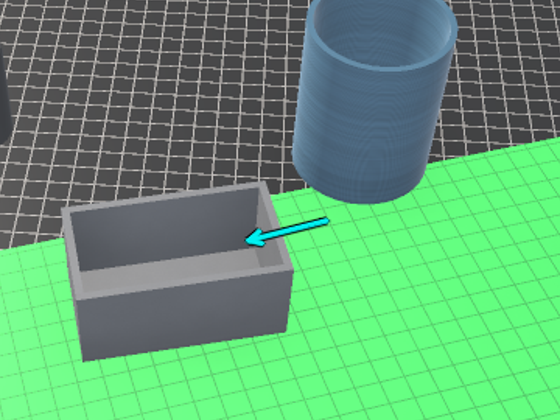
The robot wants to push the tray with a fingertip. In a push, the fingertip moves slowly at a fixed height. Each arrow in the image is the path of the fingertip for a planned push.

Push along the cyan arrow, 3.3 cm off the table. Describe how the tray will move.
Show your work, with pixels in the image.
The push goes from (326, 220) to (248, 240).
In the image, it goes mostly left.
The center of mass is at (174, 276). Projected to the push's height, it's at (174, 259).
The push's line passes through the center of mass.
Pushing left, through the center of mass, slides it with almost no turn.
Answer: It slides along with almost no turn.
